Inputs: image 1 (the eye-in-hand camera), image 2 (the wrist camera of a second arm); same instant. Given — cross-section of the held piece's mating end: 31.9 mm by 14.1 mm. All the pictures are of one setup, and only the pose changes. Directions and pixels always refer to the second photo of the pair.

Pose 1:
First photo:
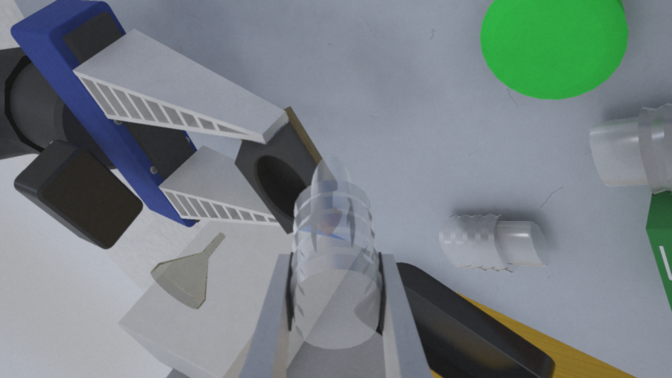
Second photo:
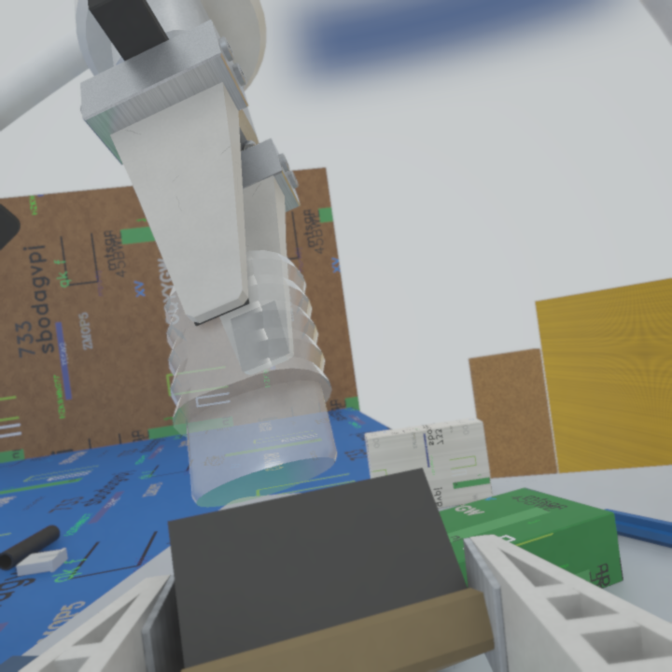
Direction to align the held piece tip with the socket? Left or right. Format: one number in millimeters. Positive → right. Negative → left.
4
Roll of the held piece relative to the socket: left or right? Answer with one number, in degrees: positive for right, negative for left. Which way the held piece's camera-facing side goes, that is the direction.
-27
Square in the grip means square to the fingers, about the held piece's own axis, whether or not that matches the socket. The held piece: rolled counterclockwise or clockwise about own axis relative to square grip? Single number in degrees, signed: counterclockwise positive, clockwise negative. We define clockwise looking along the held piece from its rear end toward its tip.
0
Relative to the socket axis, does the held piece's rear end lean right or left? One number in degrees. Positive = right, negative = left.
3
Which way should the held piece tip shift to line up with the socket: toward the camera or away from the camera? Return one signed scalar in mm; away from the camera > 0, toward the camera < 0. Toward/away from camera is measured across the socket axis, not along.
-20
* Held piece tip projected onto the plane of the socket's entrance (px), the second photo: (280, 552)

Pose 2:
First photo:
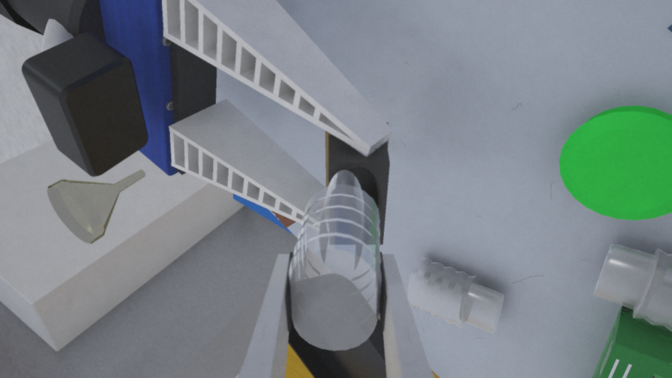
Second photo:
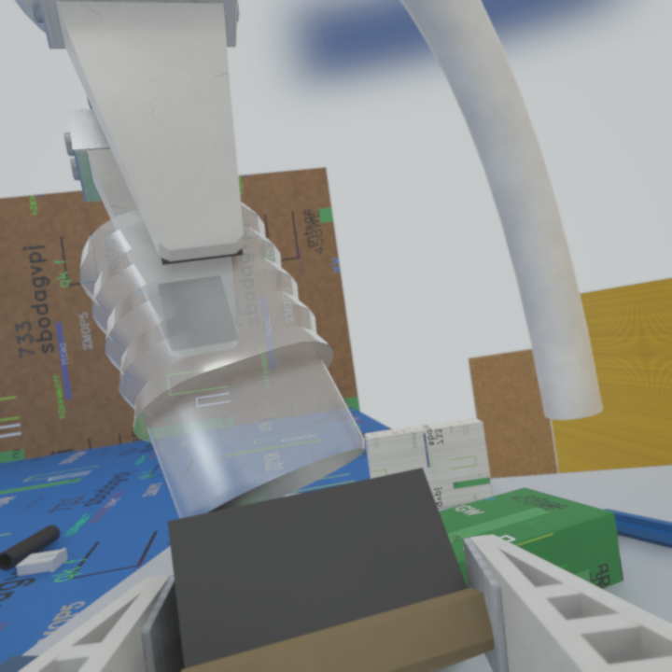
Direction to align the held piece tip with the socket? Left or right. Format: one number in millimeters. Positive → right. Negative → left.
1
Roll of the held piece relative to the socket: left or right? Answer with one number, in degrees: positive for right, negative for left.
0
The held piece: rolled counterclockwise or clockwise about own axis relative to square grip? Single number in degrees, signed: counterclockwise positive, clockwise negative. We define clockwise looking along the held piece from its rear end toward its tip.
0
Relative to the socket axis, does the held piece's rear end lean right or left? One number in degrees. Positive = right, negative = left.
-11
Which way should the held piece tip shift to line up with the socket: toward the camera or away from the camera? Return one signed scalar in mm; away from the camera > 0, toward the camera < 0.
5
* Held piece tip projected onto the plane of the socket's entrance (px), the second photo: (287, 508)

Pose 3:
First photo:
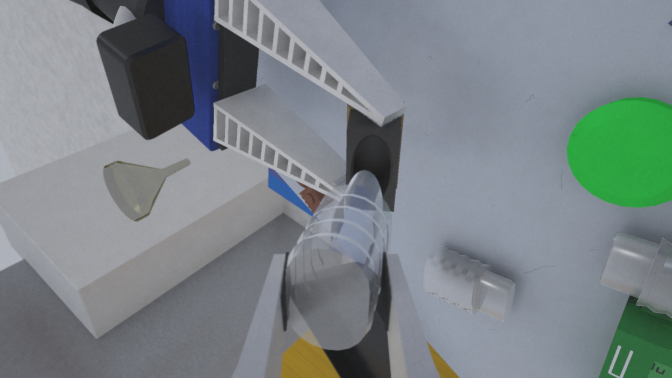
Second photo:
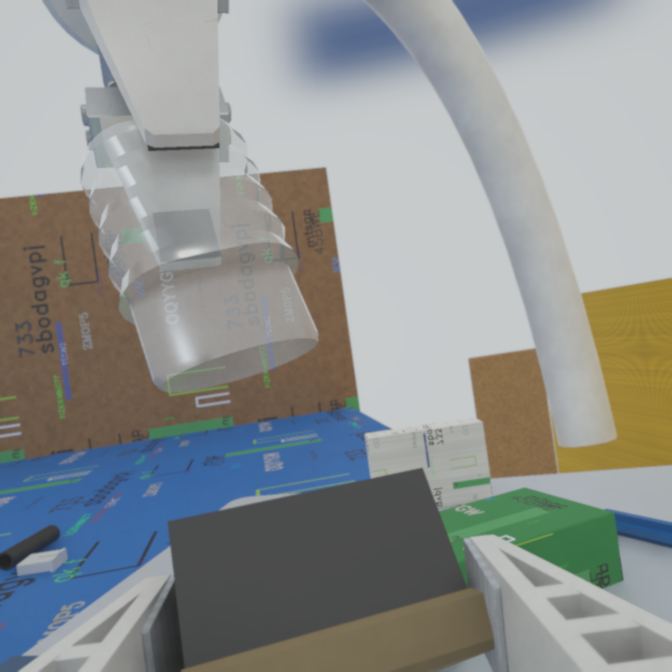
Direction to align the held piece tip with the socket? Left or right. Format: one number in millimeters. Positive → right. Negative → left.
3
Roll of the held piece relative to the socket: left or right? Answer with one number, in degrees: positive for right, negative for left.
0
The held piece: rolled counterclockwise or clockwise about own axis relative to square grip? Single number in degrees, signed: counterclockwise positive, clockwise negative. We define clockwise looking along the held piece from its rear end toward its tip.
-2
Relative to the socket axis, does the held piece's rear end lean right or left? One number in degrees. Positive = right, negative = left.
-7
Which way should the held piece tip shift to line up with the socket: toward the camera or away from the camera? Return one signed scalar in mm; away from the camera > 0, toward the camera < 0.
2
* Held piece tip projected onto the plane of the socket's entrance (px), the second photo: (276, 517)

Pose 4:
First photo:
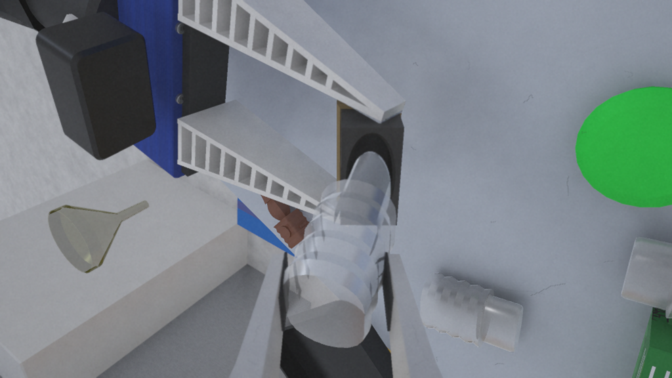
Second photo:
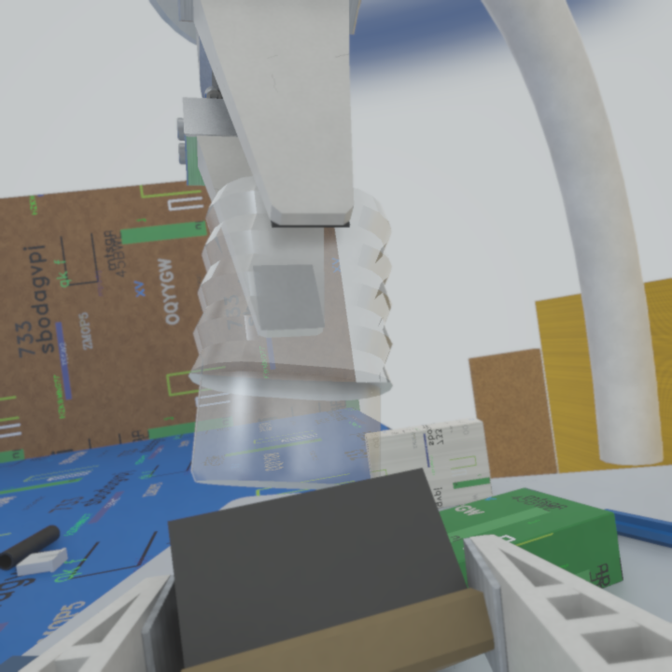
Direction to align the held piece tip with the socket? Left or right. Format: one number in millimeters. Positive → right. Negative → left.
0
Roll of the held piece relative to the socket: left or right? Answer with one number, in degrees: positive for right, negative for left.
0
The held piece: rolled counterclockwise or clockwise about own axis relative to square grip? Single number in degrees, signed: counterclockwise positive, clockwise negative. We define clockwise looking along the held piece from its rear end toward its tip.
2
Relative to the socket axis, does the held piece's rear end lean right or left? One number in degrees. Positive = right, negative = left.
16
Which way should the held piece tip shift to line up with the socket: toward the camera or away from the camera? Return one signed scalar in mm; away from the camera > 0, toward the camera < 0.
0
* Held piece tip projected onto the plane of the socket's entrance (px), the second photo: (294, 516)
